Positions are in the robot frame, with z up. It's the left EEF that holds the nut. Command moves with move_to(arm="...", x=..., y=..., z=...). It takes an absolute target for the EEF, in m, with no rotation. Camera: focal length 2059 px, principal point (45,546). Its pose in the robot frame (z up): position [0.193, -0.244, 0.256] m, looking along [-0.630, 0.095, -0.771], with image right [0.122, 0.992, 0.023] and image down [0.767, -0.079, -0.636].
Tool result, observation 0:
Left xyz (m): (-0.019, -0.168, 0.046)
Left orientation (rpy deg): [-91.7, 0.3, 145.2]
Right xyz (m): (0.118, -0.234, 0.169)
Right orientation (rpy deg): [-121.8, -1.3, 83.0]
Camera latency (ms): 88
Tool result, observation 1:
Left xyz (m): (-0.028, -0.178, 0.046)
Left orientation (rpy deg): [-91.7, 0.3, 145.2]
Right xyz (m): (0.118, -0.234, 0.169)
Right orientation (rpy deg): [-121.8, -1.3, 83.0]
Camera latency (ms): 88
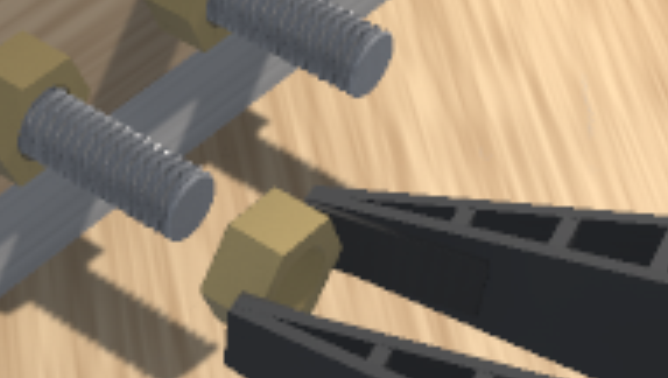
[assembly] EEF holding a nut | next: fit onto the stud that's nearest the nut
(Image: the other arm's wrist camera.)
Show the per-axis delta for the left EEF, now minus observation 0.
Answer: (-0.009, -0.010, 0.000)

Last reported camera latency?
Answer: 88 ms

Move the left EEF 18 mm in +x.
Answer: move_to(arm="left", x=-0.010, y=-0.178, z=0.046)

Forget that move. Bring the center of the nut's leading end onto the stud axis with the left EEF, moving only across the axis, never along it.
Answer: move_to(arm="left", x=-0.028, y=-0.178, z=0.049)
